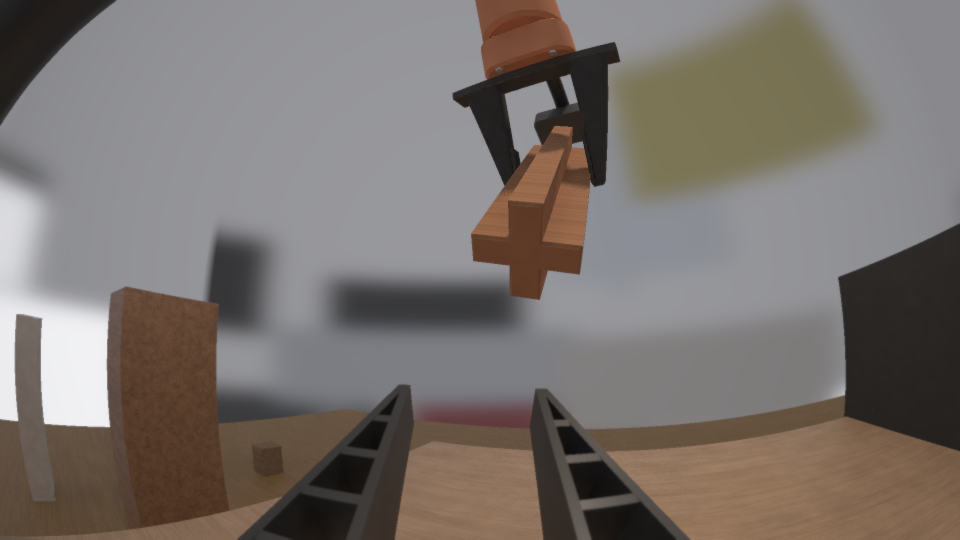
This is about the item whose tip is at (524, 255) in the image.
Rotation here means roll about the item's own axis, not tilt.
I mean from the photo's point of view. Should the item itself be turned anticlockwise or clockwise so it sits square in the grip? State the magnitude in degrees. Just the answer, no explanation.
anticlockwise, 18°
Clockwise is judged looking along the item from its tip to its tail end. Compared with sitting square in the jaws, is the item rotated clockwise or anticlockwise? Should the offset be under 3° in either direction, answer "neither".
clockwise
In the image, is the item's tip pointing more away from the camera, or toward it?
toward
